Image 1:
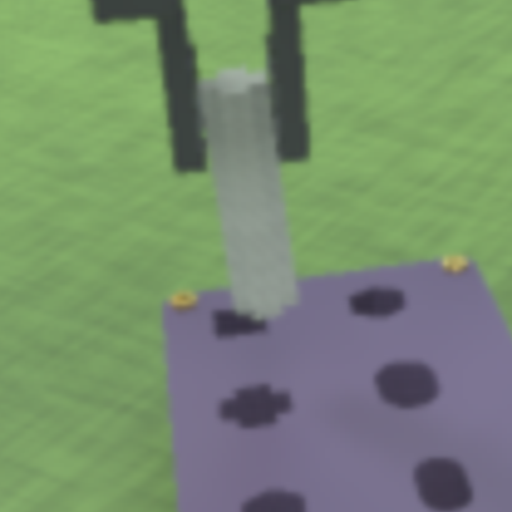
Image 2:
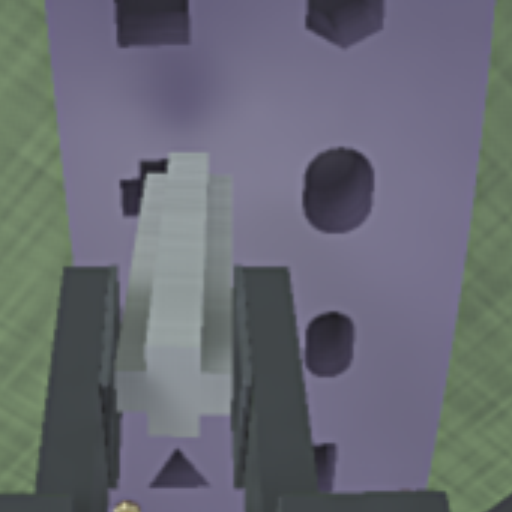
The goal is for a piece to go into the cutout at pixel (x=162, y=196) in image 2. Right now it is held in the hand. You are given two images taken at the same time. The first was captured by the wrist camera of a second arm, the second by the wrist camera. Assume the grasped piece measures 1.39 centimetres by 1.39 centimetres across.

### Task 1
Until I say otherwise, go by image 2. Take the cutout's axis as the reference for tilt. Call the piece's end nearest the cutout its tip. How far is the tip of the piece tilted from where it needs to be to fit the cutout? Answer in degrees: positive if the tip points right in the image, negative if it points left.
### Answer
+2.7°
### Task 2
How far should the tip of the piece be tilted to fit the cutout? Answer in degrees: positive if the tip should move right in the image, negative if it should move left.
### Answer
-2.7°
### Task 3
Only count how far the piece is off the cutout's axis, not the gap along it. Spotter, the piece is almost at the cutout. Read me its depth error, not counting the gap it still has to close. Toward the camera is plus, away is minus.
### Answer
+11.1 mm
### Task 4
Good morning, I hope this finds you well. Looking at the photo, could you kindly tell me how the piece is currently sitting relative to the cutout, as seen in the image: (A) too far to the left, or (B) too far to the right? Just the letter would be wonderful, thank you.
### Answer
B
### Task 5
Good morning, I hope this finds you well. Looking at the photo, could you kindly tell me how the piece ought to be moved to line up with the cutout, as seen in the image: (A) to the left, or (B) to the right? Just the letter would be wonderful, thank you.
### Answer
A
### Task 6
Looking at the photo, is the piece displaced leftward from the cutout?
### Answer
No
